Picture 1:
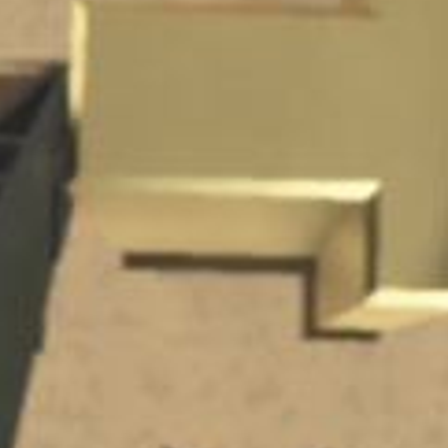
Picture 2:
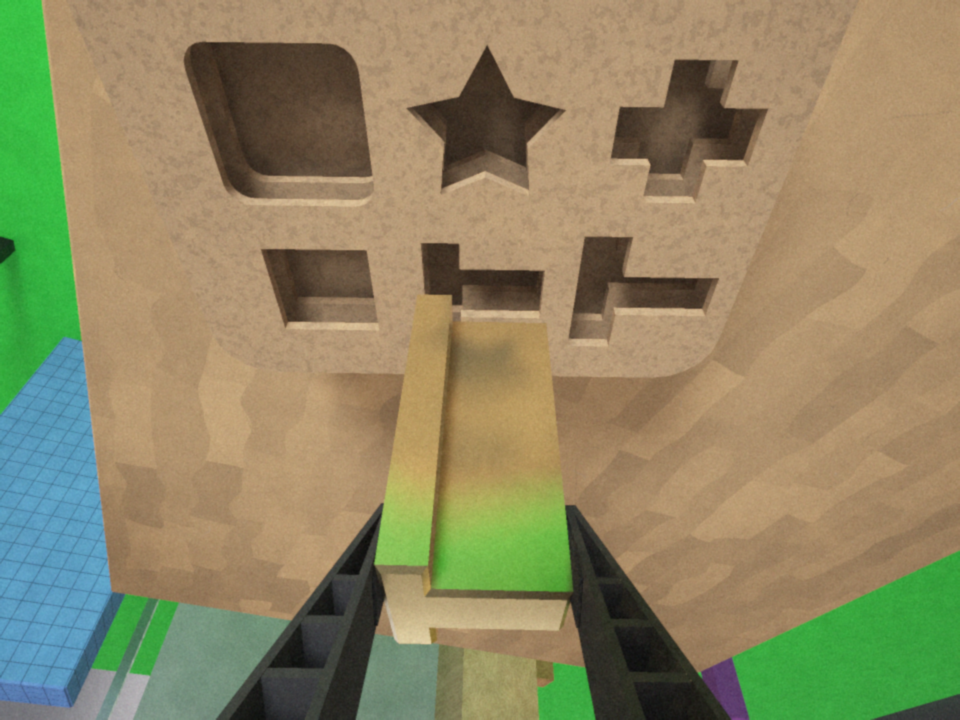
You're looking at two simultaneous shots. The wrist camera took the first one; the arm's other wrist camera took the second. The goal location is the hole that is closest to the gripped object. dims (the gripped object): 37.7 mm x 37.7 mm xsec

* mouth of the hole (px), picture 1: (252, 207)
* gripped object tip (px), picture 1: (254, 191)
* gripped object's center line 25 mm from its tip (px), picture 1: (258, 170)
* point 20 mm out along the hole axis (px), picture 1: (254, 194)
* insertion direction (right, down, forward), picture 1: [0.01, 0.14, 0.99]
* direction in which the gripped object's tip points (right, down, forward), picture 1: [0.00, 0.15, 0.99]
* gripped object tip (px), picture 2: (482, 341)
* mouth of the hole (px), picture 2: (483, 294)
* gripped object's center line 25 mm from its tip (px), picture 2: (481, 402)
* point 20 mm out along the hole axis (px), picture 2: (482, 333)
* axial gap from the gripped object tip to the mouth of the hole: 23.5 mm
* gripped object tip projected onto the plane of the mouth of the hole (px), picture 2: (483, 294)
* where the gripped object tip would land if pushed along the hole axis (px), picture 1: (252, 206)
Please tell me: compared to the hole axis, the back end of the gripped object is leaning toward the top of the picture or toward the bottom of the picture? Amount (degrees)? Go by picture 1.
0°
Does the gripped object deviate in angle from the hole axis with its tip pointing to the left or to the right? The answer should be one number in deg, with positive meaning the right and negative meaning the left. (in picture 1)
0
